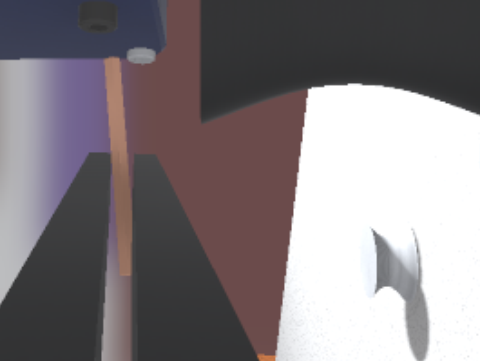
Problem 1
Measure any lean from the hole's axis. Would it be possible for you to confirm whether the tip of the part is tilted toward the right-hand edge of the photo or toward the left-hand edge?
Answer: It is tilted toward the left-hand edge.

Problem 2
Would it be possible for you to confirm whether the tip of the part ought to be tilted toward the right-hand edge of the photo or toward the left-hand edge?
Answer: It ought to be tilted toward the right-hand edge.

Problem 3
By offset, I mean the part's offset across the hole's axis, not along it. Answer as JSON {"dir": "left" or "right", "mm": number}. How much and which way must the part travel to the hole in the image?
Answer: {"dir": "left", "mm": 2.7}

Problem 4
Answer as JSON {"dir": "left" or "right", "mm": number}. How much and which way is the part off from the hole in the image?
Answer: {"dir": "right", "mm": 2.7}
